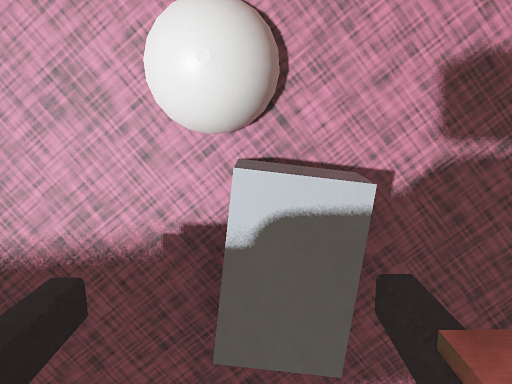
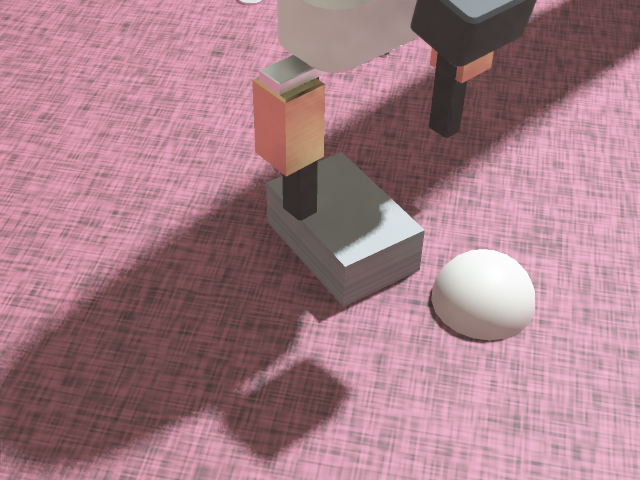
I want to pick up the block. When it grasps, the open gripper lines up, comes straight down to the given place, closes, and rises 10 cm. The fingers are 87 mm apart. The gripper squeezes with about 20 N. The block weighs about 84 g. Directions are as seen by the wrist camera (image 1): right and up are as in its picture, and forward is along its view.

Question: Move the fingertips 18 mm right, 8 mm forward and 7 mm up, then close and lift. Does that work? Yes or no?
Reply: No

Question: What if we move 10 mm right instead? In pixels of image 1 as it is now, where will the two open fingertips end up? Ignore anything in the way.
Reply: (118, 298) and (407, 295)

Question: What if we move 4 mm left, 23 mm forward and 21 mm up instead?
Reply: (104, 221) and (342, 218)
